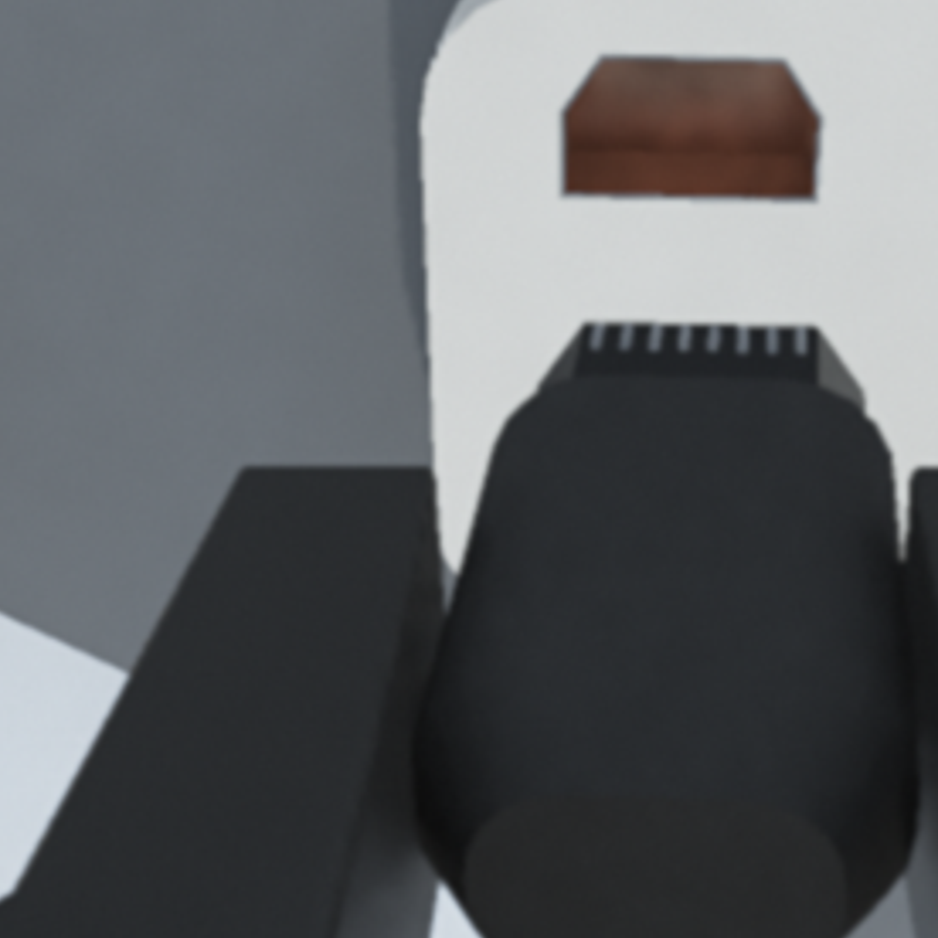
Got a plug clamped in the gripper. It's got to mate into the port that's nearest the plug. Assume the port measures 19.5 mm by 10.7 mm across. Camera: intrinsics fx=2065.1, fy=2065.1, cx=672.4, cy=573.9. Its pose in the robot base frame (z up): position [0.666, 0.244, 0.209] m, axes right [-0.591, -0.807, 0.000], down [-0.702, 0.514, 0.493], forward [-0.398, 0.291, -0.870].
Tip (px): (700, 402)
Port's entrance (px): (691, 129)
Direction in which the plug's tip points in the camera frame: [0.05, -0.52, 0.85]
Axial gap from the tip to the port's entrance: 44.4 mm
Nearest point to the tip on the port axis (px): (697, 362)
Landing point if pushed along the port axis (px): (693, 161)
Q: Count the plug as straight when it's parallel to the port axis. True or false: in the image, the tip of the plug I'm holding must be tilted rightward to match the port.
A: False
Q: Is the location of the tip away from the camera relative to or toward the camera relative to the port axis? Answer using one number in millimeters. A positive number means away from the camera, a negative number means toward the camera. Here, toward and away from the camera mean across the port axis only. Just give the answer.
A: 2.5
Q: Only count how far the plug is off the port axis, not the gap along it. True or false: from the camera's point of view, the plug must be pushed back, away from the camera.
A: False
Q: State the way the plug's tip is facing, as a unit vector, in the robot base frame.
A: [0.00, -0.06, -1.00]
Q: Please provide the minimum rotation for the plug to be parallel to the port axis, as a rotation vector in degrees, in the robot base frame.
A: [4, 0, 0]
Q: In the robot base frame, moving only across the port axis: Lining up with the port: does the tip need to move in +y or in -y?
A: -y
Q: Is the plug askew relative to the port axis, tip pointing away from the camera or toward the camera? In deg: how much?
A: Toward, 2°
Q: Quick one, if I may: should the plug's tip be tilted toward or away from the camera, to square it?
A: Away
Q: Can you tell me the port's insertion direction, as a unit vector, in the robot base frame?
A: [0.00, 0.00, -1.00]
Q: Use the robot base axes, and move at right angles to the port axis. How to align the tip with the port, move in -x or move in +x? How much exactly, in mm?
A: +x, 2.1 mm
